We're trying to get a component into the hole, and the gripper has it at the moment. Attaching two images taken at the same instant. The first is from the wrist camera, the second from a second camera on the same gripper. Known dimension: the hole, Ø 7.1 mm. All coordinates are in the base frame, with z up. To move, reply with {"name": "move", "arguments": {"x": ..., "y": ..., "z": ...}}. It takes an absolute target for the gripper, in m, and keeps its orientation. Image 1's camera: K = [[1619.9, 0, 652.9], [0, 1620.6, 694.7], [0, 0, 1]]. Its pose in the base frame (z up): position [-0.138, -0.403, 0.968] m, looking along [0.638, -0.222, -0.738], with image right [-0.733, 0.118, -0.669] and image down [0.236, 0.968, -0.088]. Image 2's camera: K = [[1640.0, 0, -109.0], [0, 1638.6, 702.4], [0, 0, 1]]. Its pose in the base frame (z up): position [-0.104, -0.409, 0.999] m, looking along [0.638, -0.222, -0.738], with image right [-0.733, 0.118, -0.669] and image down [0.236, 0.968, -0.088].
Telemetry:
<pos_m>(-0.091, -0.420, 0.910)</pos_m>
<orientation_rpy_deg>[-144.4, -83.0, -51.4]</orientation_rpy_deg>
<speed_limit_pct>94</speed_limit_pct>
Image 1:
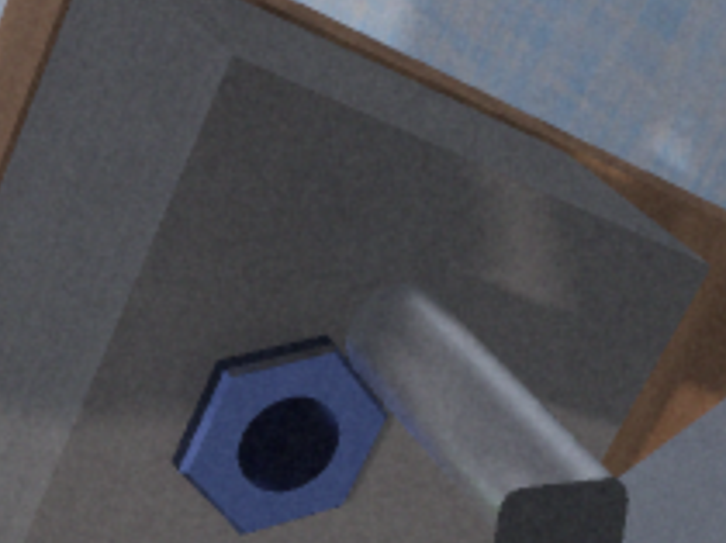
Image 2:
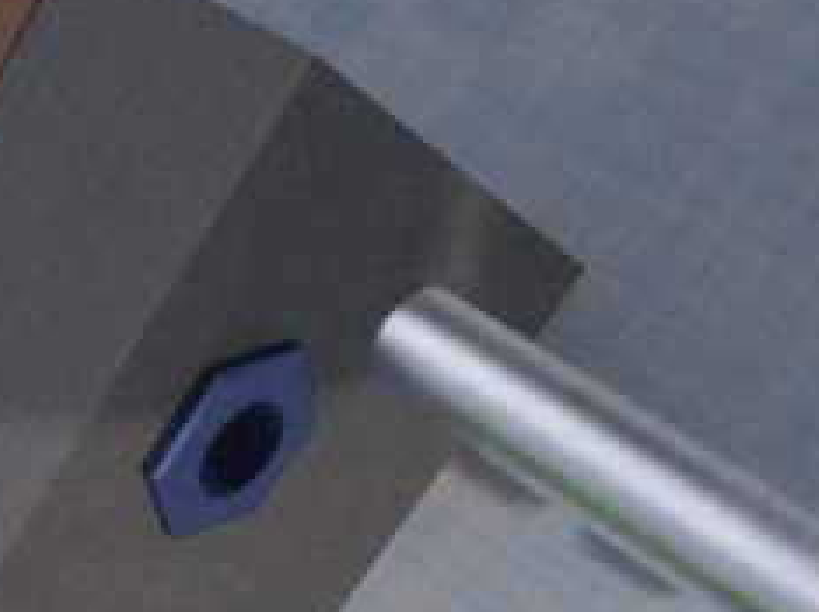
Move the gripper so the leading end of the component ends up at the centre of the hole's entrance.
{"name": "move", "arguments": {"x": -0.078, "y": -0.418, "z": 0.909}}

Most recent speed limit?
94%
